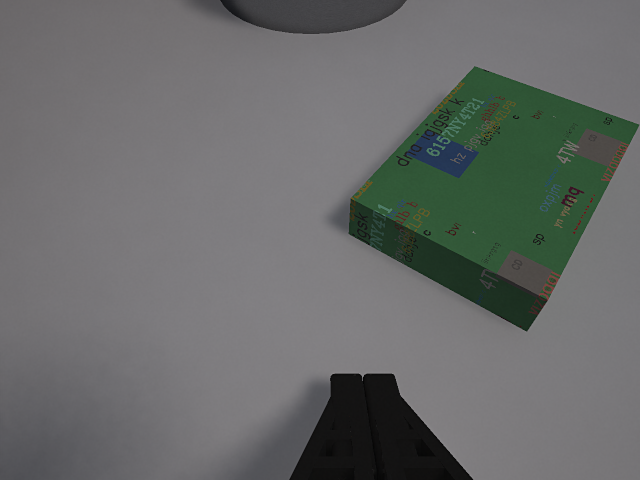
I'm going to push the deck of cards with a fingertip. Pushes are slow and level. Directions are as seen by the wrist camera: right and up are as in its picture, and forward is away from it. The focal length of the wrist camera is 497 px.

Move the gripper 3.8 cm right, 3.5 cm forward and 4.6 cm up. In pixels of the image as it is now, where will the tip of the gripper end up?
(462, 233)

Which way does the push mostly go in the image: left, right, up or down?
up

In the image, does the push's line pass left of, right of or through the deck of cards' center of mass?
Through it

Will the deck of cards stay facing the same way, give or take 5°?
Yes
